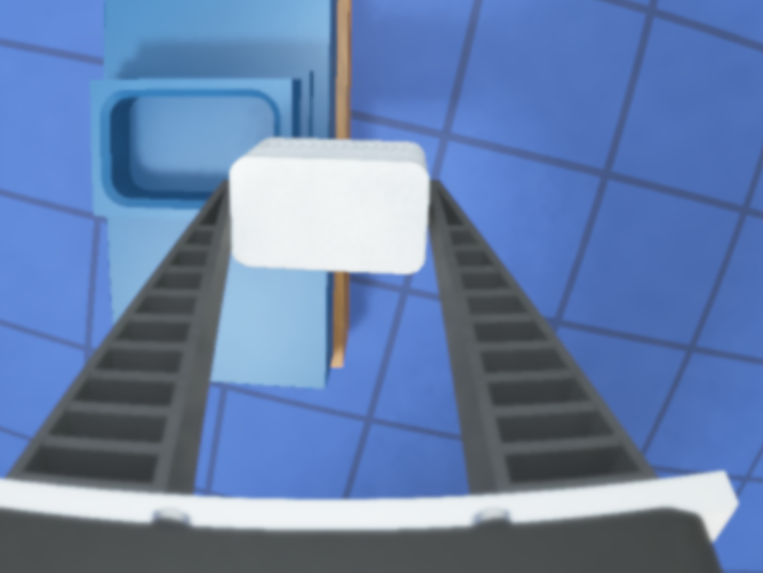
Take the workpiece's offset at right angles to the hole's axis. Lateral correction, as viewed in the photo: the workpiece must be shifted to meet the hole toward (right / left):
Left

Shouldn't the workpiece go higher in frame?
Yes

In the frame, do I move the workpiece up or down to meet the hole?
up

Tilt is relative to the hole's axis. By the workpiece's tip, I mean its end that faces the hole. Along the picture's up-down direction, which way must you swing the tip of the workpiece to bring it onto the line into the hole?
Downward

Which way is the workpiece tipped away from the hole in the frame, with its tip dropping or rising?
rising

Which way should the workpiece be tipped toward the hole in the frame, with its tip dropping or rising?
dropping
